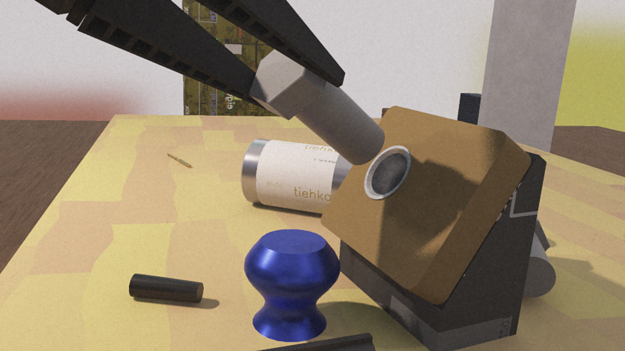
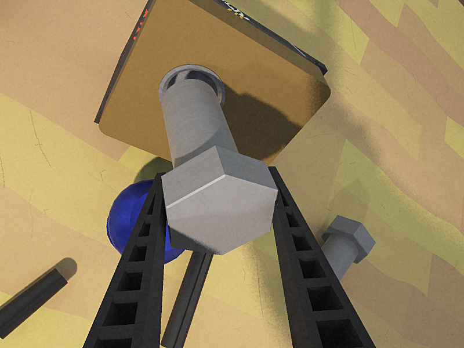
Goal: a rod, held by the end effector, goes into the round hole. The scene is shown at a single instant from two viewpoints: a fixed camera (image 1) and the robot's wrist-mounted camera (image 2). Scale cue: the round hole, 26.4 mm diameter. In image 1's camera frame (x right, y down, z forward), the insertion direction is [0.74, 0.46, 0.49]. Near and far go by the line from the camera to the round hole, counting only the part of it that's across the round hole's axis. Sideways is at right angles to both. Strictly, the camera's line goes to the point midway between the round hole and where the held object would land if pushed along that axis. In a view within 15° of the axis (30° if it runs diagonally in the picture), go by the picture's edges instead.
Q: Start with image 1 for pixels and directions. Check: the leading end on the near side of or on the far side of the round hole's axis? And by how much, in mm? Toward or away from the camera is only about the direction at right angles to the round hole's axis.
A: far side, 4.8 mm
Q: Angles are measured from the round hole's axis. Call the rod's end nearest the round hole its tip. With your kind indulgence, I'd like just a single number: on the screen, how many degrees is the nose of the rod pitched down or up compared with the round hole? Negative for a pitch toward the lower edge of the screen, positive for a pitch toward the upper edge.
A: -5°
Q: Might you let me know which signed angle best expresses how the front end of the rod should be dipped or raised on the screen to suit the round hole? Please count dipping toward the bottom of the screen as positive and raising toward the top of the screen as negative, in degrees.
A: -5°
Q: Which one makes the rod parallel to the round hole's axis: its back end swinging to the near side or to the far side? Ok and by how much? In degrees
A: far side, 8°
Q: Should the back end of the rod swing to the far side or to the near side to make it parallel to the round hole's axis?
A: far side
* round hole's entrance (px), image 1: [386, 171]
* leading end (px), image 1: [364, 144]
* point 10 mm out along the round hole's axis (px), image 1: [374, 163]
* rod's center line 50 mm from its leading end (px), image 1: [307, 92]
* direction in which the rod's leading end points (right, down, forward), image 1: [0.63, 0.47, 0.62]
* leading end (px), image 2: [189, 104]
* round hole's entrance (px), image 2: [192, 95]
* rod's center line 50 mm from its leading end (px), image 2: [211, 178]
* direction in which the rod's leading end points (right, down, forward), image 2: [-0.24, -0.68, 0.70]
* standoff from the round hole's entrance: 19.1 mm
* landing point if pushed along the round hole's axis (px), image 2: [190, 83]
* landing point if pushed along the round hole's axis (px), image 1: [387, 161]
